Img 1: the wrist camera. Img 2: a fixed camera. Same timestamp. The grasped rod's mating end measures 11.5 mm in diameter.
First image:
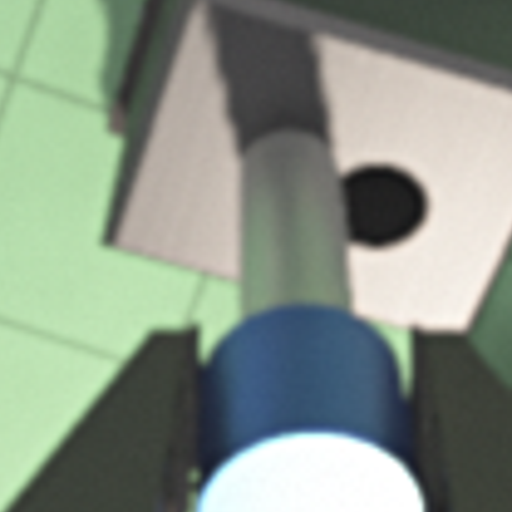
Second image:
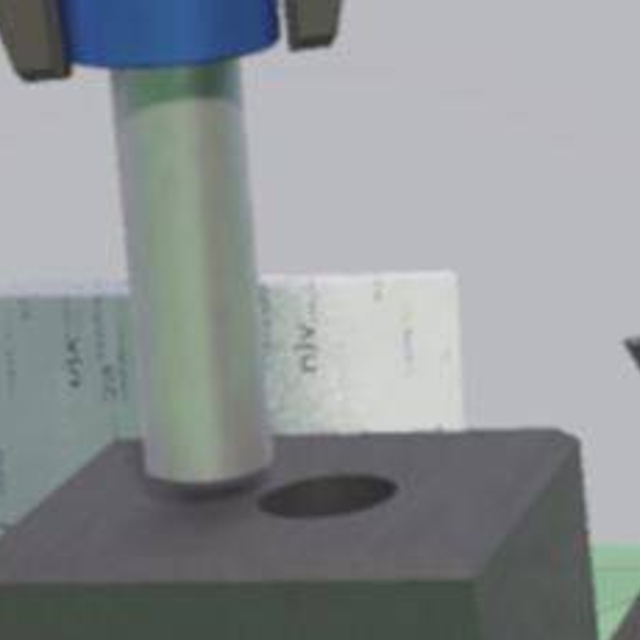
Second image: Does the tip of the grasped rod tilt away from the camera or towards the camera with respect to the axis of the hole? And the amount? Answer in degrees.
1° towards

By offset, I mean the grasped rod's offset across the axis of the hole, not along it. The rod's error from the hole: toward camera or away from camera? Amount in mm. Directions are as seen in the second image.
Away from camera, 6.3 mm.

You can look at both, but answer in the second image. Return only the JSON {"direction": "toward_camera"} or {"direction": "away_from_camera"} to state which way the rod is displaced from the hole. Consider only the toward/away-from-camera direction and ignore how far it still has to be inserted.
{"direction": "away_from_camera"}

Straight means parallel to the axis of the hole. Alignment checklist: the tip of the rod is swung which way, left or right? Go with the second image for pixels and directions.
left
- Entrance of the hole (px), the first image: (377, 206)
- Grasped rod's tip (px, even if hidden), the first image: (288, 170)
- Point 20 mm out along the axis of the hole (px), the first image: (384, 311)
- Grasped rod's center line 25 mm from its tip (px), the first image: (296, 300)
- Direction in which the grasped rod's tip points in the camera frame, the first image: [-0.04, -0.48, 0.87]
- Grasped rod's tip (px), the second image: (210, 473)
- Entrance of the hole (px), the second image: (327, 496)
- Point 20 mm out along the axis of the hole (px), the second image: (299, 276)
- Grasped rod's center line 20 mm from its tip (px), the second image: (191, 254)
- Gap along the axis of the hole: 1.6 mm
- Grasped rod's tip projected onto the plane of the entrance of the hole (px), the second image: (212, 490)
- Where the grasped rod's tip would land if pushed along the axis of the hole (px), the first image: (289, 163)
